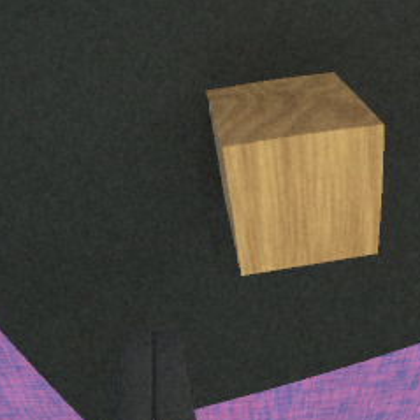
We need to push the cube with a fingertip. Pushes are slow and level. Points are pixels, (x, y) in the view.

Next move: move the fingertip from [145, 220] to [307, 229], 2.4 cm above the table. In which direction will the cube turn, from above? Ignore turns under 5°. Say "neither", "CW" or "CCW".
CCW
